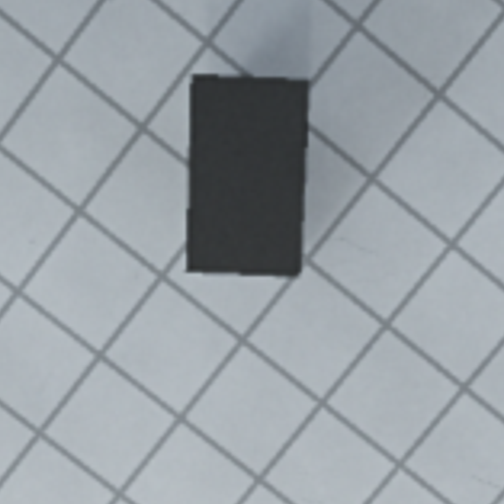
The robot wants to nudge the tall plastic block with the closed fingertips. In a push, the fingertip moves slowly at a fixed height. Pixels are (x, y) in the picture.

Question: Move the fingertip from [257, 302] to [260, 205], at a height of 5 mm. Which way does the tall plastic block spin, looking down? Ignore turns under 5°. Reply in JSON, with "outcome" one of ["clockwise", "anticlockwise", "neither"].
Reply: {"outcome": "neither"}

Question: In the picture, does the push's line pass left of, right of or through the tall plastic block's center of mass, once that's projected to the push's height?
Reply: Through it

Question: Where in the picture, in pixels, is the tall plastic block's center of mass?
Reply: [255, 176]
